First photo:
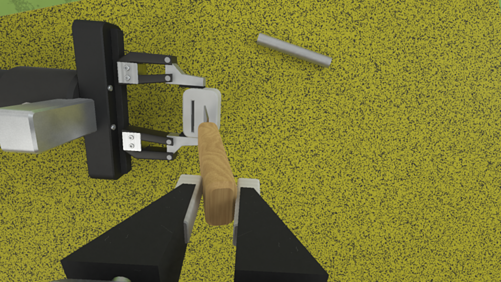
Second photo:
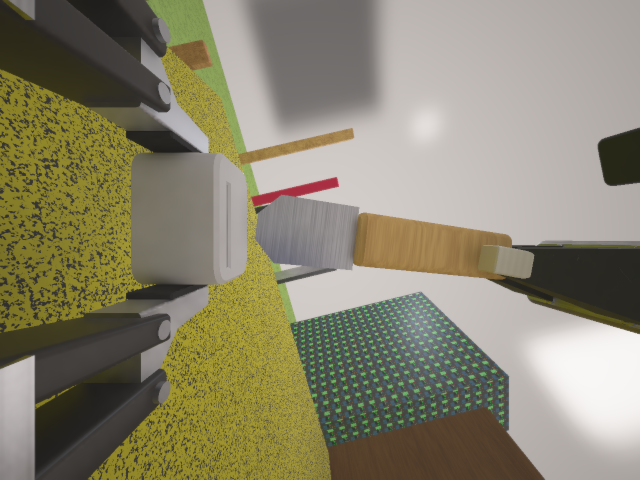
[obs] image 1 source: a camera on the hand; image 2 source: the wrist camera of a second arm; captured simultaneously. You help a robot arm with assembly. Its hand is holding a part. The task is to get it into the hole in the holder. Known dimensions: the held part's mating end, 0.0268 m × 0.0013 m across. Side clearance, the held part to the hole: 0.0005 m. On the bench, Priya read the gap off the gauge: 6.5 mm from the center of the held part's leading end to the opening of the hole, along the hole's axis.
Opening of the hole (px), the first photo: [192, 116]
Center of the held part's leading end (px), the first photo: [203, 118]
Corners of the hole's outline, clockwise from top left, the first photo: [191, 100], [194, 100], [193, 132], [191, 132]
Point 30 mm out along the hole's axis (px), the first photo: [183, 124]
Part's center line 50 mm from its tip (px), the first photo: [208, 141]
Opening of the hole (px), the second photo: [228, 226]
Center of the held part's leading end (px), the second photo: [256, 226]
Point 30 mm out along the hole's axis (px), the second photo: [317, 226]
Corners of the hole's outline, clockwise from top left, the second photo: [227, 183], [230, 185], [230, 267], [227, 267]
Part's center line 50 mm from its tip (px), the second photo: [375, 241]
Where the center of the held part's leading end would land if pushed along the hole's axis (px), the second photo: [239, 226]
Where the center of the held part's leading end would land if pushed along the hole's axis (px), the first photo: [205, 117]

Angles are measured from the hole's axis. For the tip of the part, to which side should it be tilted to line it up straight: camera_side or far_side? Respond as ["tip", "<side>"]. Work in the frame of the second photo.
["tip", "far_side"]

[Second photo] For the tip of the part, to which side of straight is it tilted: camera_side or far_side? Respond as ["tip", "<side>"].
["tip", "camera_side"]

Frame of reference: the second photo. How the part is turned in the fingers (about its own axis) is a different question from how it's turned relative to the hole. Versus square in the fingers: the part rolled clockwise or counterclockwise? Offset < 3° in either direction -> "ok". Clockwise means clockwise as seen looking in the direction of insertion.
ok

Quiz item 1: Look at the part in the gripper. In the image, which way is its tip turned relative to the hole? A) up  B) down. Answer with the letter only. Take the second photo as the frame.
A

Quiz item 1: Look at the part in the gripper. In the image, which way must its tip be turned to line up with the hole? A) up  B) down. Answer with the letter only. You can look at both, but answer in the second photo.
B

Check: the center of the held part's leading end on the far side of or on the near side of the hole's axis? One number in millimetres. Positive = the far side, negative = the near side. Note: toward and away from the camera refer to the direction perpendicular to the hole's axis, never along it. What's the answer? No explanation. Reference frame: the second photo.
10.8

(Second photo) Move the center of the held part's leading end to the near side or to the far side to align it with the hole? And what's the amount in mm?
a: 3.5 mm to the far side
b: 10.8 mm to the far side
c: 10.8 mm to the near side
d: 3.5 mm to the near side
c
